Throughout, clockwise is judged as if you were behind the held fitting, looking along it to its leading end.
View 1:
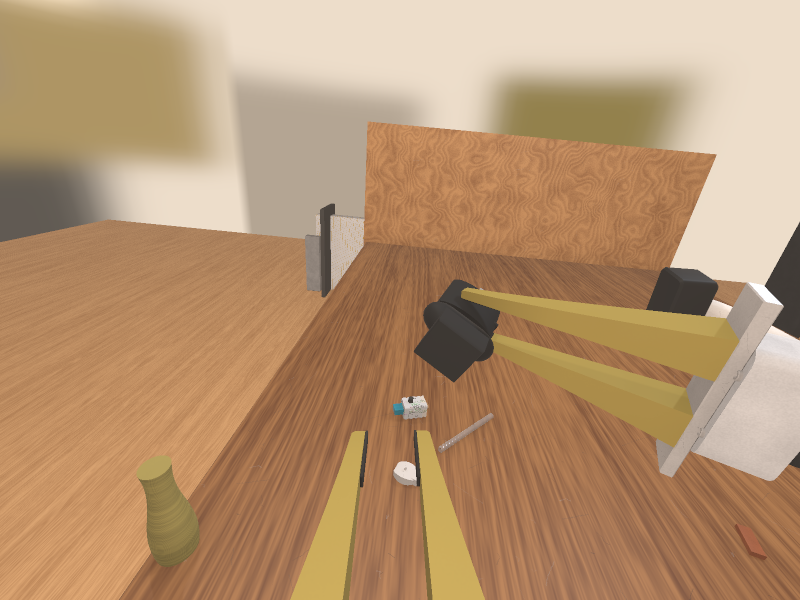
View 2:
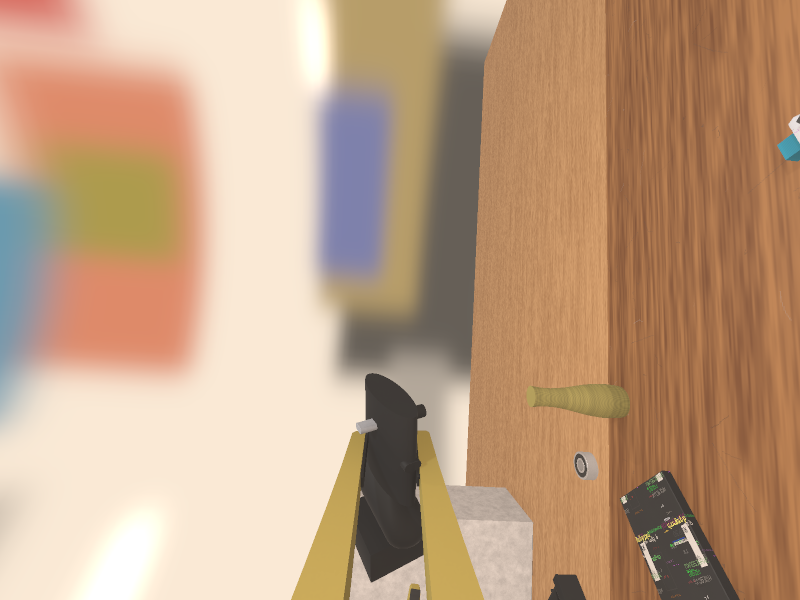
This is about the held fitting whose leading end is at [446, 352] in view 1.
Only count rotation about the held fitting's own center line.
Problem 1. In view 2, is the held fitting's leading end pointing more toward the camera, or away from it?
away

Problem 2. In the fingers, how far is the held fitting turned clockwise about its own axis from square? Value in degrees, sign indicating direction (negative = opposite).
-27

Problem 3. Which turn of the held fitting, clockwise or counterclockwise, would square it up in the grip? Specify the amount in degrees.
clockwise, 27°
